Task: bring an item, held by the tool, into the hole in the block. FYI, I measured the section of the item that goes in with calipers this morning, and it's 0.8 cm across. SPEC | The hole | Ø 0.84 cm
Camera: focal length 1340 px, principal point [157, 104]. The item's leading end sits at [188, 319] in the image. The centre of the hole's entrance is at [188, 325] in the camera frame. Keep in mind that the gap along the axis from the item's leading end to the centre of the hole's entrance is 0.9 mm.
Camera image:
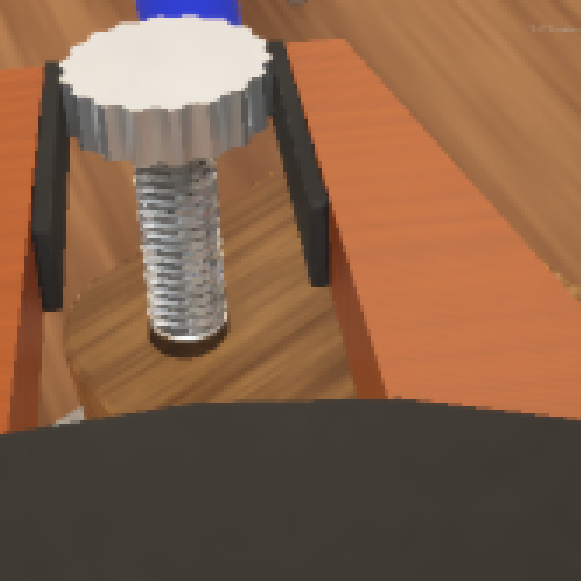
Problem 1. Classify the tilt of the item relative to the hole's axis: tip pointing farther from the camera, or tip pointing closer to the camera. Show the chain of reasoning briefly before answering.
If it were straight, the item would be seen about 41° from end-on
It's seen about 53° from end-on
Its rear end leans 53 - 41 = 12° farther from the camera, so its tip points closer to the camera
Final answer: Closer
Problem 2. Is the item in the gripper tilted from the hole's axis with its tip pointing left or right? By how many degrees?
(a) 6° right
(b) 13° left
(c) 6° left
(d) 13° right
c
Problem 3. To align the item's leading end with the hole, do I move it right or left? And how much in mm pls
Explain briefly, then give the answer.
Tip at [188, 319], hole at [188, 325]
Gap along the axis ≈ 0.9 mm
Pushed straight in, it lands at [190, 325]
Its miss has a component of 1.3 px right
Scale that way ≈ 9.92 px/mm
Offset = 1.3 / 9.92 = 0.1 mm
Final answer: Left, 0.1 mm
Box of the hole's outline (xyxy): [148, 293, 230, 358]
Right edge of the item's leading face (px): [226, 314]
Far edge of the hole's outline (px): [182, 295]
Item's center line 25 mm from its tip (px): [168, 99]
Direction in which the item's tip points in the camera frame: [0.09, 0.88, 0.47]
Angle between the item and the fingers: 90°
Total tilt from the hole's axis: 13°
